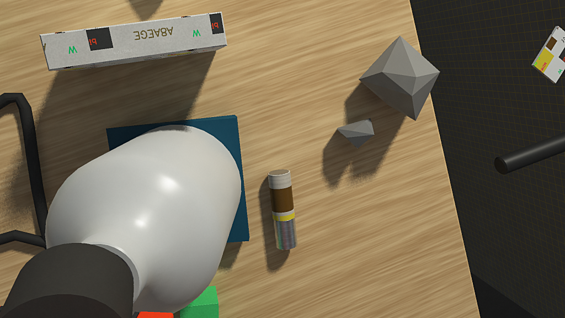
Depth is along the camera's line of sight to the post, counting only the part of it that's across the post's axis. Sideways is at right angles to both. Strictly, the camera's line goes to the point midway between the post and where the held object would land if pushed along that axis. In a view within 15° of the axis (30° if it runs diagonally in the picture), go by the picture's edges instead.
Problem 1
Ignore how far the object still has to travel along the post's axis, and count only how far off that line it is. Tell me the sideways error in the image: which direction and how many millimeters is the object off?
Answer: Left, 3.6 mm

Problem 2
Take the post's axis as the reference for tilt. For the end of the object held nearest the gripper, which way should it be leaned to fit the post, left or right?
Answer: left

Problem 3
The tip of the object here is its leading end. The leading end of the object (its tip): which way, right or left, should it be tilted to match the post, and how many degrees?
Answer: Right, 17°

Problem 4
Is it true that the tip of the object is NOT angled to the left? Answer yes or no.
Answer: no

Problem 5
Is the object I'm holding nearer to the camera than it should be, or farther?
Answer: It's nearer than it should be.

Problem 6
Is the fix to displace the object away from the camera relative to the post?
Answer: Yes
